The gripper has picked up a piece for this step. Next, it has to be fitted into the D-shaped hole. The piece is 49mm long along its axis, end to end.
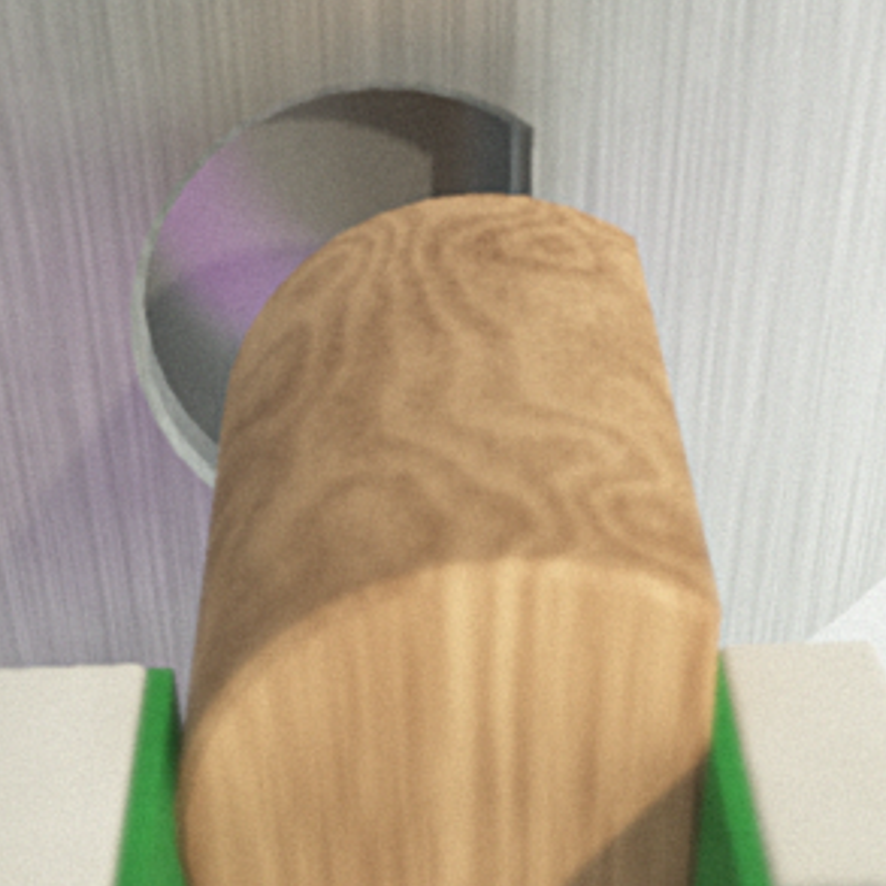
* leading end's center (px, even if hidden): (479, 438)
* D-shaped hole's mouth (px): (381, 332)
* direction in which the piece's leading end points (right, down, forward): [-0.02, -0.67, 0.74]
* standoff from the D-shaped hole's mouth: 18.7 mm
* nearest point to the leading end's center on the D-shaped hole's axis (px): (399, 440)
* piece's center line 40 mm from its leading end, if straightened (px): (549, 749)
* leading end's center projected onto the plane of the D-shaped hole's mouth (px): (455, 330)
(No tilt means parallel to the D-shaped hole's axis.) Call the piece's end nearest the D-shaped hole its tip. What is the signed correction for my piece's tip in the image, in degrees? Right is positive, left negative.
-4°
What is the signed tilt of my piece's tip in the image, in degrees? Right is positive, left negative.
4°
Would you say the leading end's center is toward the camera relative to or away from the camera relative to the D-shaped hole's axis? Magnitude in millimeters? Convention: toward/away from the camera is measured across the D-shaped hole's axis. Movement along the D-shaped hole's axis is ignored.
away, 1.3 mm
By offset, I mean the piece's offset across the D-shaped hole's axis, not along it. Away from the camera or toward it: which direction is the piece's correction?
Toward the camera.
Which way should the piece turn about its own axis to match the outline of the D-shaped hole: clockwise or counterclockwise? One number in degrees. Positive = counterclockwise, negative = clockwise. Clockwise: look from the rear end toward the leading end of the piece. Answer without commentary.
-1
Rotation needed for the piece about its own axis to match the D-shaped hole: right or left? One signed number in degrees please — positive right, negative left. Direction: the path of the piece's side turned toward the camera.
1
